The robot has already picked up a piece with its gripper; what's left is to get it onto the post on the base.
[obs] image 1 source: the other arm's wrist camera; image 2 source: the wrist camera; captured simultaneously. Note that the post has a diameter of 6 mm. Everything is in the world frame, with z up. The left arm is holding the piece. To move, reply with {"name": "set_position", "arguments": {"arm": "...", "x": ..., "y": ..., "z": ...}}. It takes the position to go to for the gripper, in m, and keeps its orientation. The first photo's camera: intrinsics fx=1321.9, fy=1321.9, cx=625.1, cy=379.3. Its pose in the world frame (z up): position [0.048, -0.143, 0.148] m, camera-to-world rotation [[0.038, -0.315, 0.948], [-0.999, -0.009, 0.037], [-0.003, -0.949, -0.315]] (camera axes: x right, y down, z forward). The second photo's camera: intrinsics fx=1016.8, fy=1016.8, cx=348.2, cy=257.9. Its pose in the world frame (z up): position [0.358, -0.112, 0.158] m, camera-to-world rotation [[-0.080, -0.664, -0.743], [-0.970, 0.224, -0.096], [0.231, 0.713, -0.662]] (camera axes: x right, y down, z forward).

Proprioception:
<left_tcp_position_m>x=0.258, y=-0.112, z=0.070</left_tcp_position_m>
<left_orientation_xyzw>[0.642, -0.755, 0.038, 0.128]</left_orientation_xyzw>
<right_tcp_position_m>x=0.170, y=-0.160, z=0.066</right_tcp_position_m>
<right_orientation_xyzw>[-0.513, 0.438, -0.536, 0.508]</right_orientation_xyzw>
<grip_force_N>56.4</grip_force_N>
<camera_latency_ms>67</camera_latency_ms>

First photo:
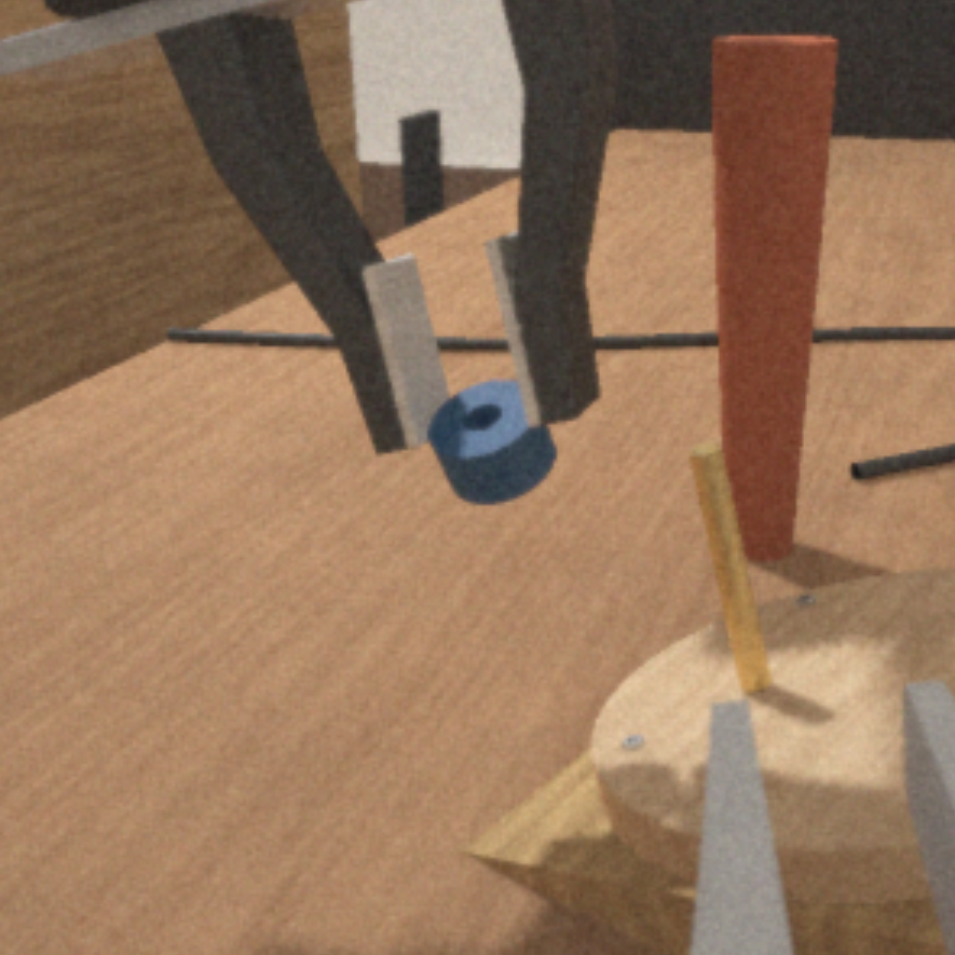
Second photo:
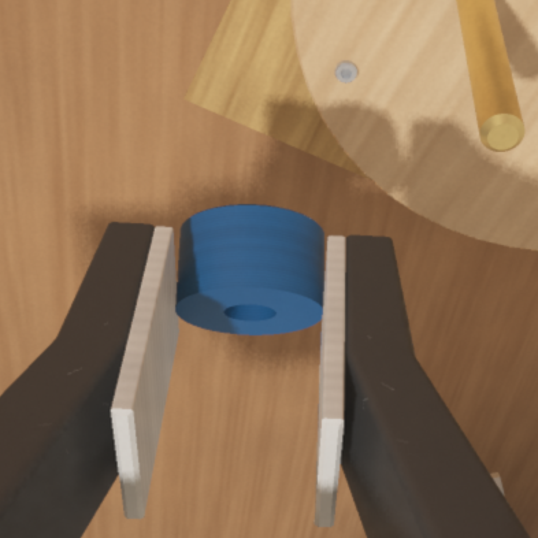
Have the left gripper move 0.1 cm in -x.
{"name": "set_position", "arguments": {"arm": "left", "x": 0.257, "y": -0.112, "z": 0.070}}
